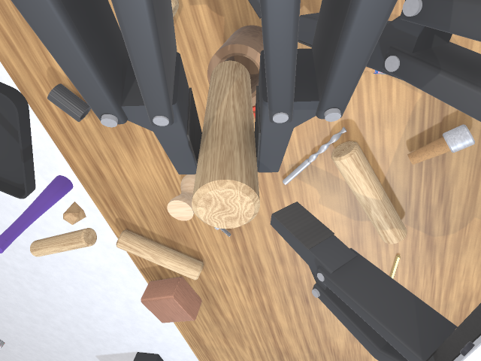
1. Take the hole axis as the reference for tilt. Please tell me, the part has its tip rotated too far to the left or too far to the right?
Too far to the left.
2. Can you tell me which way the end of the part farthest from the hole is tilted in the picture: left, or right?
Right
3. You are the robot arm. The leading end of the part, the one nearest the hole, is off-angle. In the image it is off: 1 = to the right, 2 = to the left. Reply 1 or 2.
2
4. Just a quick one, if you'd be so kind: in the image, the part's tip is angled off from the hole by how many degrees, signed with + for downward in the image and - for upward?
-3°
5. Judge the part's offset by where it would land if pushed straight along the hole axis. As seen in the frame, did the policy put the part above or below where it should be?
Above
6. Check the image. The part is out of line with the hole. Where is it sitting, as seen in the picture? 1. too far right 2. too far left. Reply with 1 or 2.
2
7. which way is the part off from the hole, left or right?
left
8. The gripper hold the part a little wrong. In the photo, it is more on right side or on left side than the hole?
Left side
